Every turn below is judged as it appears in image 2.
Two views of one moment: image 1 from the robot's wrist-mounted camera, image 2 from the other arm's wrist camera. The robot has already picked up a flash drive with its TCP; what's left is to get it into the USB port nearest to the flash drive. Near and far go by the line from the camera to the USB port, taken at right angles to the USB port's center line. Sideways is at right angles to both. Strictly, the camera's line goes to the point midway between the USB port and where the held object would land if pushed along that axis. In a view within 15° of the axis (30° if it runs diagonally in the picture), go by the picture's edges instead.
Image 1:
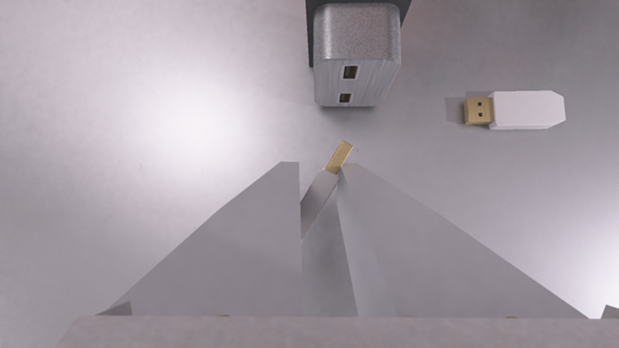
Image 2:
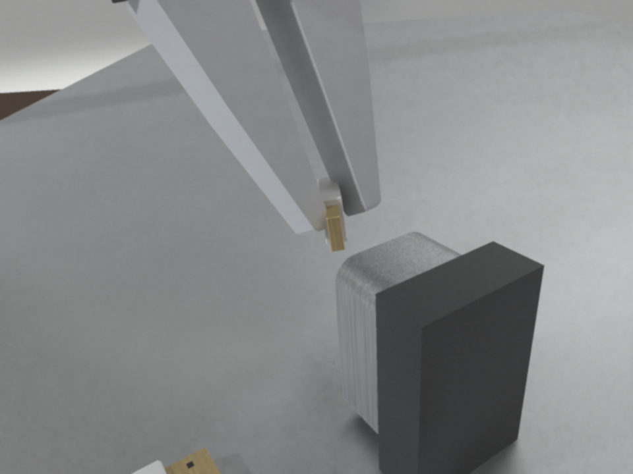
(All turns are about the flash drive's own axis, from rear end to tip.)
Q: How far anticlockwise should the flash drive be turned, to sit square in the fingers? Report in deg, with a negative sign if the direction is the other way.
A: 3
